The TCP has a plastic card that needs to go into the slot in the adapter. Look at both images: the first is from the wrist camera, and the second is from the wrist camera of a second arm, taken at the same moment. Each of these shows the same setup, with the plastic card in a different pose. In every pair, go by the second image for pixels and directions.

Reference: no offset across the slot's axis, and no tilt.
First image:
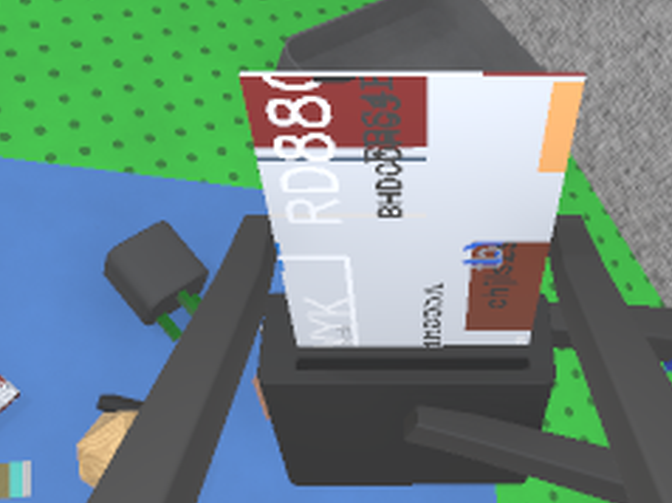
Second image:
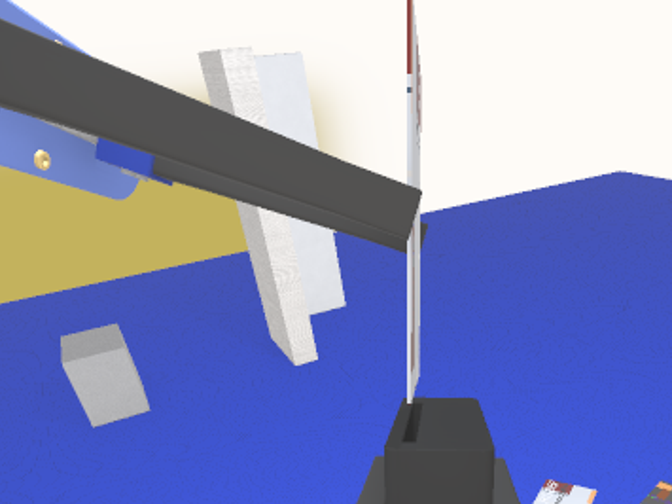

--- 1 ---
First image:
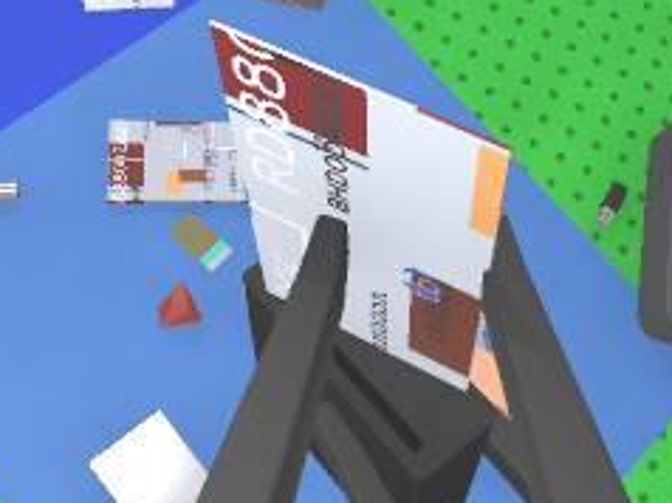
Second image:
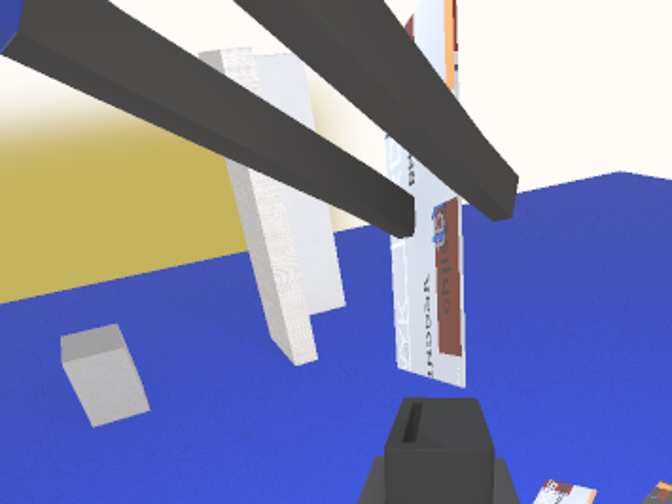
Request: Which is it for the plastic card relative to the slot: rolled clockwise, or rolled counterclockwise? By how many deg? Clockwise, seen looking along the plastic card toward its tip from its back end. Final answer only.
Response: counterclockwise, 20.6 degrees

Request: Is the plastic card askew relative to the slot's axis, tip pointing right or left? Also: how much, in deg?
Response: right, 2.8 degrees

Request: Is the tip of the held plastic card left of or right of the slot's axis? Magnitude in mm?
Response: right, 3 mm
